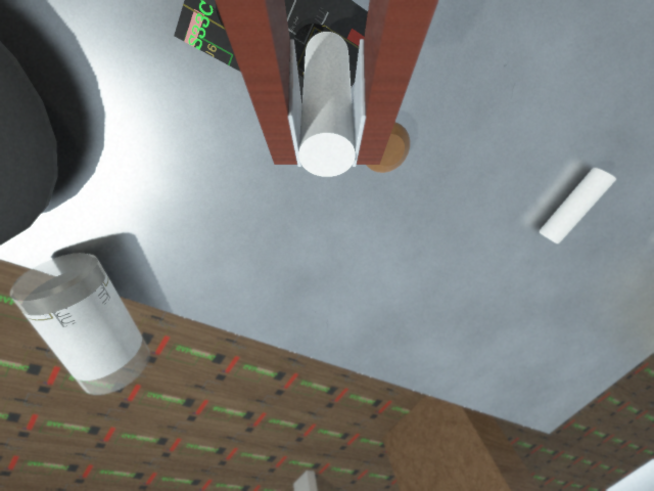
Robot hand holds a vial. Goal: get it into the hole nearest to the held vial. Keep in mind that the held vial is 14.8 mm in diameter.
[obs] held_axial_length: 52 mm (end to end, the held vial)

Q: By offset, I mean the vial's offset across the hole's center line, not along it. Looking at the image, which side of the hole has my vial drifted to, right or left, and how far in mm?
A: Right, 2.3 mm
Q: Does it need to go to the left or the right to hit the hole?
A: left
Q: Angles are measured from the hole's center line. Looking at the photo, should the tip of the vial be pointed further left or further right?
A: It should be pointed further left.
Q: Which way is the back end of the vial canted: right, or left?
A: It's canted left.
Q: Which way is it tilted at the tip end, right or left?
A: right
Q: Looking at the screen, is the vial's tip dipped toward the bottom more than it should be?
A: No
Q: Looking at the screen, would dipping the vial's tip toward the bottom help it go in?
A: Yes
